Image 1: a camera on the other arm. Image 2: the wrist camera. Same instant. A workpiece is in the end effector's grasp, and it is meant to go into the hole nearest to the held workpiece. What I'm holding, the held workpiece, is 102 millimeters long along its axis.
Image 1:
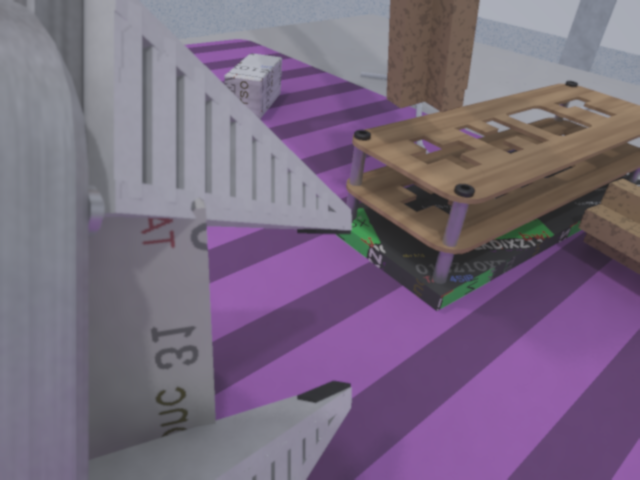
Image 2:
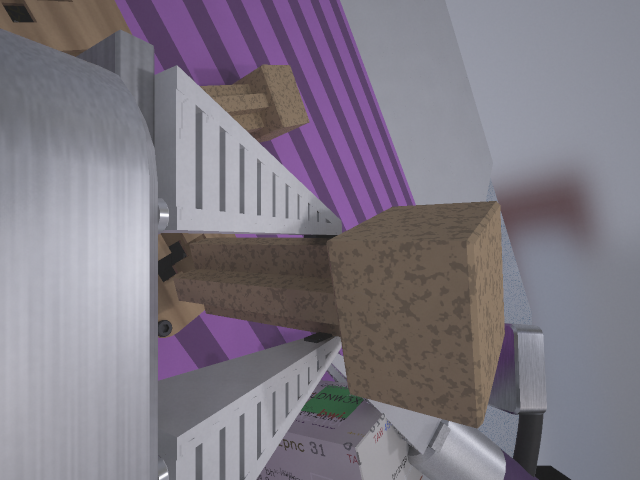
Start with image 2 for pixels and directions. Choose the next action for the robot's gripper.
Tilt the workpiece's rear end 9° toward the top of the picture and 3° toward the viewer, pivoting on its tip. Turn it 11° anticlockwise, as seen from its rear end. Shift the workpiece 9 mm toward the top of the picture and 5 mm away from the viewer. Then slide it straight in.
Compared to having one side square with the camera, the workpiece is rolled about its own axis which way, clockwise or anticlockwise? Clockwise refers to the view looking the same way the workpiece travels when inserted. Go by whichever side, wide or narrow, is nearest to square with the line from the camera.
Anticlockwise
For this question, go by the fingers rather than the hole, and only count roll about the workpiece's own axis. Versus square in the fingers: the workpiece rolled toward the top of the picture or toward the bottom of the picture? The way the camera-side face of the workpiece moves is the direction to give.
Down
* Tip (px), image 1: (427, 95)
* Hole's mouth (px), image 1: (444, 151)
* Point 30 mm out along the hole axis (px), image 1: (464, 70)
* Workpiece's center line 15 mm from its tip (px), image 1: (430, 52)
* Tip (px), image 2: (205, 275)
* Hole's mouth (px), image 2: (184, 256)
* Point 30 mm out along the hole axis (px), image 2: (228, 247)
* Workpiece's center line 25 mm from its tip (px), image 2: (252, 279)
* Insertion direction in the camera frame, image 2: [-0.79, 0.15, 0.60]
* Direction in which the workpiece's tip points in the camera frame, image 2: [-0.83, 0.00, 0.55]
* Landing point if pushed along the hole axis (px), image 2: (178, 279)
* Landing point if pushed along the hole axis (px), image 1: (416, 147)
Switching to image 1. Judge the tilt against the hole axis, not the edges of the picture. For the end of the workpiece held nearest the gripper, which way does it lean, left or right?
left
